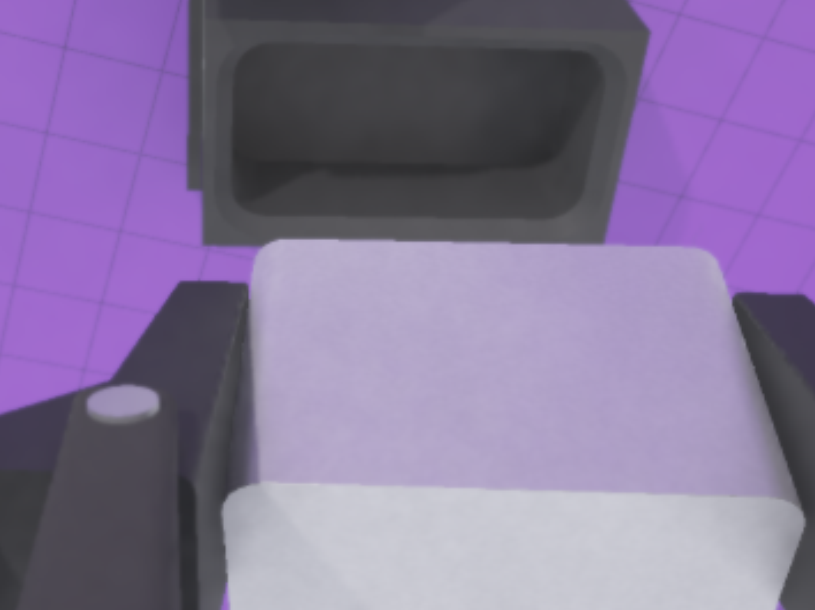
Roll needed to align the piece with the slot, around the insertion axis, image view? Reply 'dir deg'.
cw 4
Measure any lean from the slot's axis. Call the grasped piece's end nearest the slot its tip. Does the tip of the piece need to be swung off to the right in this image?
No.
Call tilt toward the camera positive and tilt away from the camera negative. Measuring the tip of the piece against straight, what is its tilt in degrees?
+3°
